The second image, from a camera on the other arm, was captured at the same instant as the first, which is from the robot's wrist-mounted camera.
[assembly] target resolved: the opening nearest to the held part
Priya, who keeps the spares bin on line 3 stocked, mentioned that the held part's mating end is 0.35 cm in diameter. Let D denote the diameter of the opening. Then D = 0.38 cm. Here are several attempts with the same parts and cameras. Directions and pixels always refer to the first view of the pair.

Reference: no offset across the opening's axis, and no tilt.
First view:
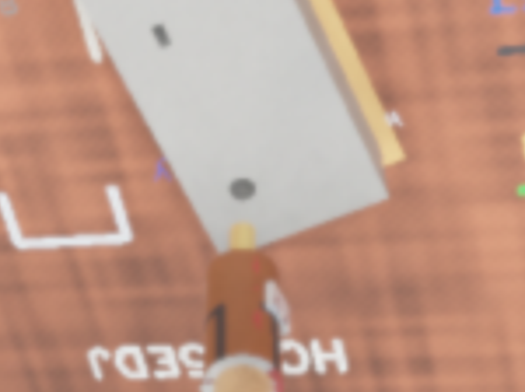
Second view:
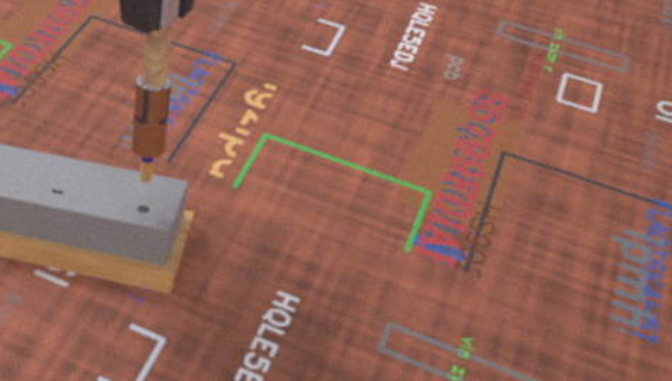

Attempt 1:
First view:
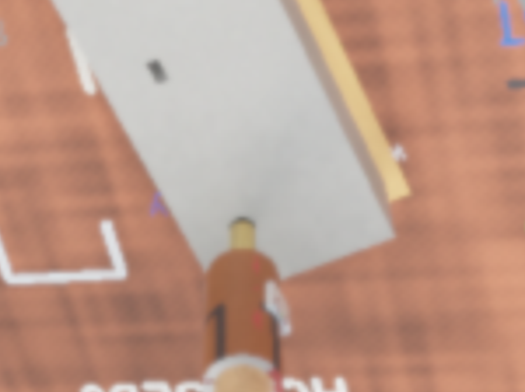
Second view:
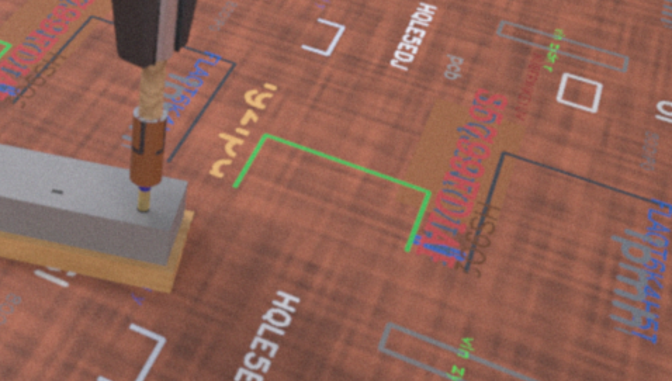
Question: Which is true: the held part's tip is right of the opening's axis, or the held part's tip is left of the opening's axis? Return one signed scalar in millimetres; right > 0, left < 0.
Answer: 0
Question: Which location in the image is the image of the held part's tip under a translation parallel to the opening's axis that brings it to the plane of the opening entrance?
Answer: x=242, y=229
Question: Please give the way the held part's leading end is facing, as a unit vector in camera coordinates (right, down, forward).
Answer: [0.00, -0.46, 0.89]
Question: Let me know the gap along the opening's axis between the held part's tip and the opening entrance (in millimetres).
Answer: 1 mm

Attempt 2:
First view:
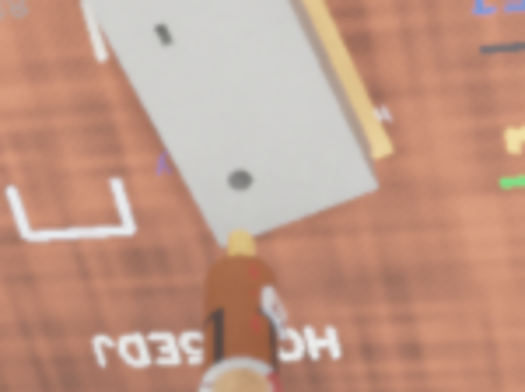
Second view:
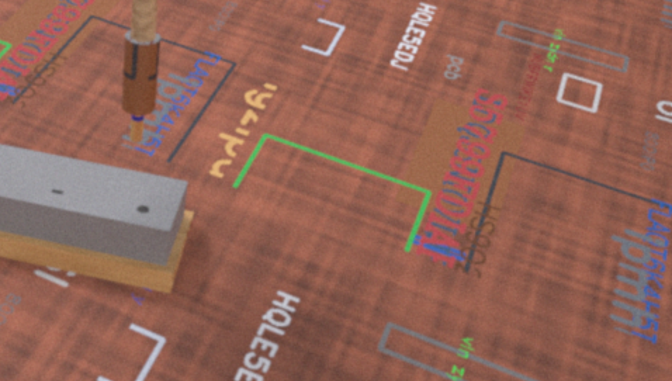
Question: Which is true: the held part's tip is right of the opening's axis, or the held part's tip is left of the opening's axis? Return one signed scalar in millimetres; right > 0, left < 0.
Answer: 0
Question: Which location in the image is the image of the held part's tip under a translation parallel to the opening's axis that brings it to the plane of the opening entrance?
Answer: x=239, y=155
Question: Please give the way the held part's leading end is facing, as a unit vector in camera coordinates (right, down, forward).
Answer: [-0.01, -0.44, 0.90]
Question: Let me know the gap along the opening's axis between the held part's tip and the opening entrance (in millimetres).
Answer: 23 mm

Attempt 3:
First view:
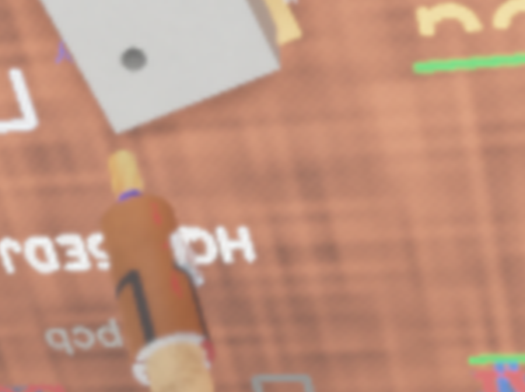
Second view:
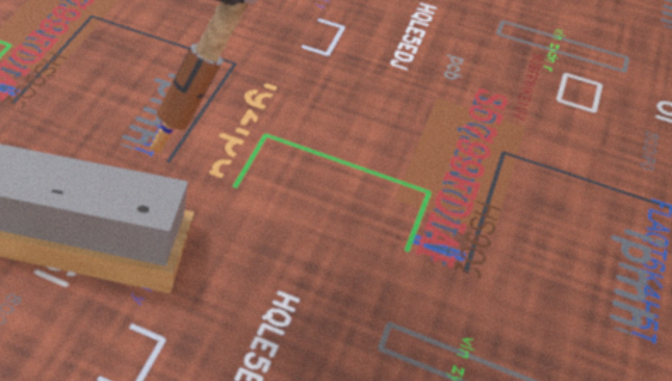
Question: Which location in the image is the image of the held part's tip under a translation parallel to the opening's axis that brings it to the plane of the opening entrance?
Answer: x=131, y=77
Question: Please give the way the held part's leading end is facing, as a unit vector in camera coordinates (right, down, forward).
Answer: [-0.24, -0.66, 0.71]
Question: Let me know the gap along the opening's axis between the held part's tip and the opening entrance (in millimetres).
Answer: 23 mm

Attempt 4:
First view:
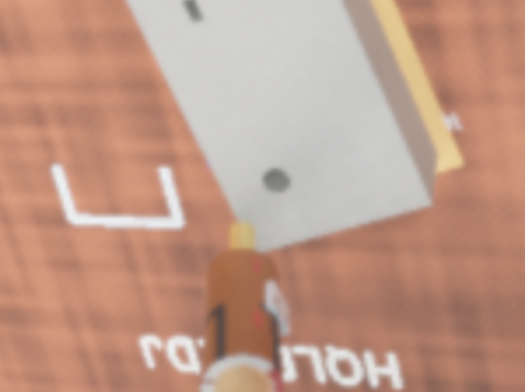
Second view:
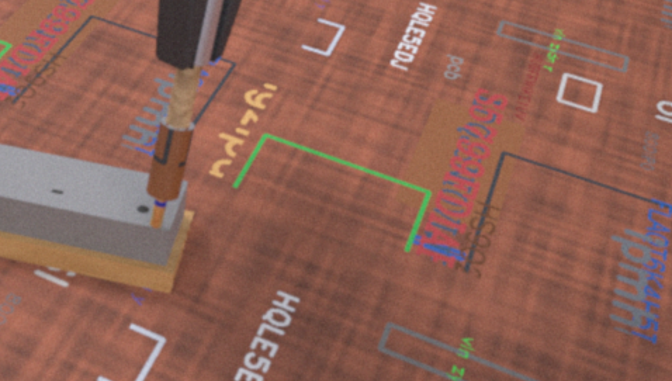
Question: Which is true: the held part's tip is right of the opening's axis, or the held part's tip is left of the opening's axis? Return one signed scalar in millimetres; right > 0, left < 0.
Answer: -2
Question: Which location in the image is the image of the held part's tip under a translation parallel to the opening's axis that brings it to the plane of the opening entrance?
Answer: x=243, y=228
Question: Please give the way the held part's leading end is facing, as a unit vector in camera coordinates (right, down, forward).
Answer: [0.00, -0.46, 0.89]
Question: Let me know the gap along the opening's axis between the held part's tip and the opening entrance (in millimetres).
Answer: 1 mm
